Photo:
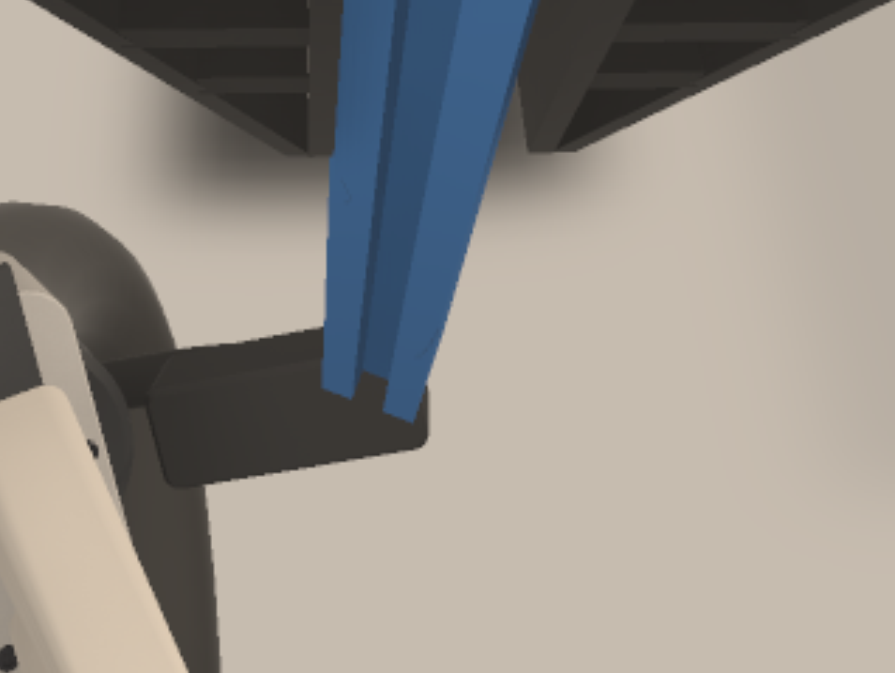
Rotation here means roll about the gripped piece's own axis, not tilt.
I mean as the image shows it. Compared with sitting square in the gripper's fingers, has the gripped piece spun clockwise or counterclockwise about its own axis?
Clockwise
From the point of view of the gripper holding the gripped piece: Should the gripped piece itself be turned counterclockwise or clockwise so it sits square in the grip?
Counterclockwise
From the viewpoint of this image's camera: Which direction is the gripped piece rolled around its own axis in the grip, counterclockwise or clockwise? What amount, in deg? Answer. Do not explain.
Clockwise, 22°
